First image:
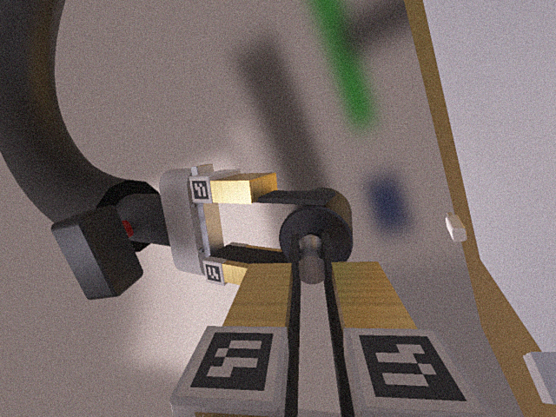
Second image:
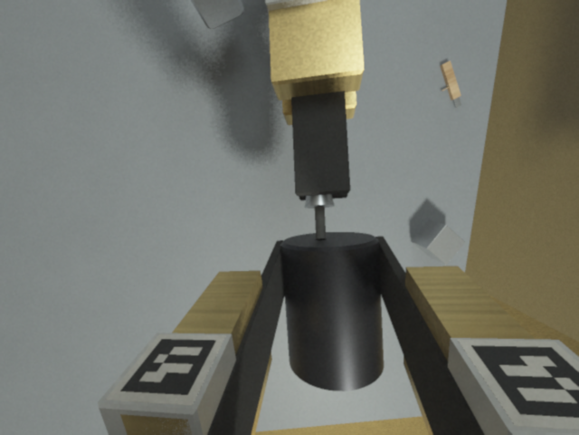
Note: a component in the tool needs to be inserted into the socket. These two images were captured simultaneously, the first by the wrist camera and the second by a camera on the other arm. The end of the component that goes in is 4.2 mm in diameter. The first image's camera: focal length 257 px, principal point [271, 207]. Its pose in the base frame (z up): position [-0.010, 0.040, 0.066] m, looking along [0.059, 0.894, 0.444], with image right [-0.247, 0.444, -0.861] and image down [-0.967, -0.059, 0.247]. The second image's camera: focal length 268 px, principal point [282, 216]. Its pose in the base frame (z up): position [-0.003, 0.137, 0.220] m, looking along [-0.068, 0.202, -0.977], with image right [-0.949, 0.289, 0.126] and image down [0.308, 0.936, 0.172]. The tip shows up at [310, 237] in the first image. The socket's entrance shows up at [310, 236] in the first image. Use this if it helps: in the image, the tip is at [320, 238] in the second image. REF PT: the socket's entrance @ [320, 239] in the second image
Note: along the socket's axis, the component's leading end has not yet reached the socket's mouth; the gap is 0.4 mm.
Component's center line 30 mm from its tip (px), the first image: [311, 263]
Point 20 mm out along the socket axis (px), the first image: [304, 252]
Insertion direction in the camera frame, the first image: [0.28, -0.26, 0.93]
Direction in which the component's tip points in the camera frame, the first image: [0.12, -0.26, 0.96]
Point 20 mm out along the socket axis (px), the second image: [318, 191]
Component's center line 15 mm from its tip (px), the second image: [319, 202]
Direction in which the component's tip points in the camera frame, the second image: [0.04, 1.00, -0.08]
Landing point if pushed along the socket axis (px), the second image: [321, 239]
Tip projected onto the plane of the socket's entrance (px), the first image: [310, 236]

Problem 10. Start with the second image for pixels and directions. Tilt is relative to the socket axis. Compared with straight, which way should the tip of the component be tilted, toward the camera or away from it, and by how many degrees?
Away from the camera, 9°

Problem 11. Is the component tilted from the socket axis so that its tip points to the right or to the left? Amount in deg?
Left, 1°

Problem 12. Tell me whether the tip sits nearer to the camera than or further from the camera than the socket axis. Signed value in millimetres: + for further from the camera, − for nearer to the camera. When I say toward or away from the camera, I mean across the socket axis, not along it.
0

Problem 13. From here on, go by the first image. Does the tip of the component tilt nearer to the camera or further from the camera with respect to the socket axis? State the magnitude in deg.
Further, 3°
